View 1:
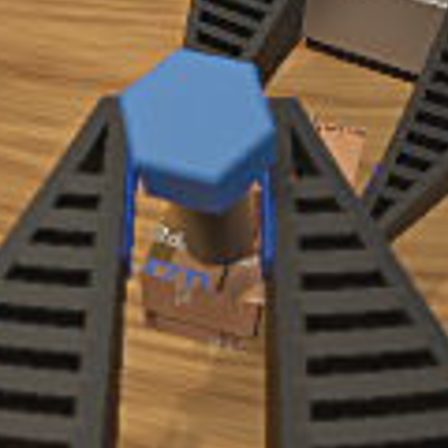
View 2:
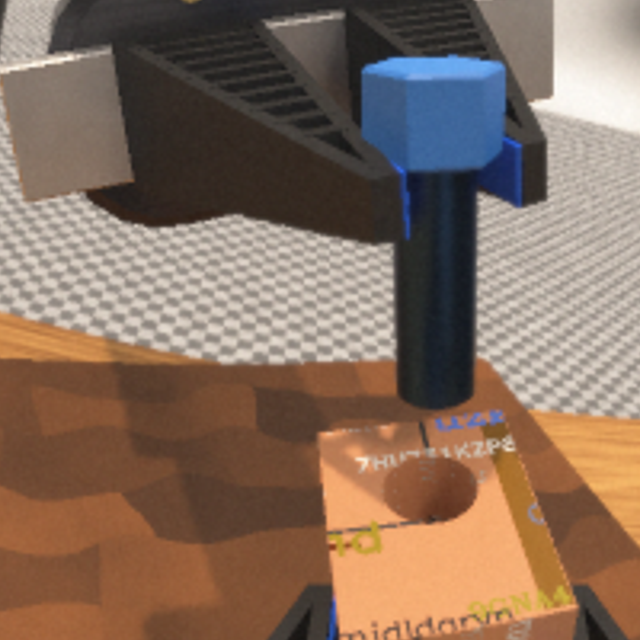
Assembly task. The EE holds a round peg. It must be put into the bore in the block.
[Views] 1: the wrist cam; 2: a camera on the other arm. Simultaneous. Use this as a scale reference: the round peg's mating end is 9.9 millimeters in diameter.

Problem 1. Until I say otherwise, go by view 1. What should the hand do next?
Swing the round peg's back end 4° to the right and 8° further from the camera, pivoting on its tip. Move the round peg 0.0039 m to the right and 0.0072 m further from the camera. Then push it straight in.

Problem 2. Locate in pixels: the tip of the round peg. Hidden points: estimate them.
(219, 236)

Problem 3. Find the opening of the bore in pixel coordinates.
(249, 222)

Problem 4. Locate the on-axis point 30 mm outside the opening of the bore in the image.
(261, 116)

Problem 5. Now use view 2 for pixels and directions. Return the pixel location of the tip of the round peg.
(435, 394)

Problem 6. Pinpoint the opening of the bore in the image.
(430, 488)

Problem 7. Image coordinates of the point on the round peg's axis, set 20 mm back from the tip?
(435, 247)

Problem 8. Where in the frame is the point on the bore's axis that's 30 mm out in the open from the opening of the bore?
(422, 290)

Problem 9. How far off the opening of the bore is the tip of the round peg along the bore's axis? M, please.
0.0089 m

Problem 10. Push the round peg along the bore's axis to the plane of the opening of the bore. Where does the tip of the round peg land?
(437, 444)

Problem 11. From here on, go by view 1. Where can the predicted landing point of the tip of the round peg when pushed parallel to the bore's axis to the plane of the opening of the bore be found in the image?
(218, 262)

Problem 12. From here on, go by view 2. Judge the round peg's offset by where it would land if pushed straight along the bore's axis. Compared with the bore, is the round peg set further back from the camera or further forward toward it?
Further back

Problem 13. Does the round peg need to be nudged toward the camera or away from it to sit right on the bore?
Toward it
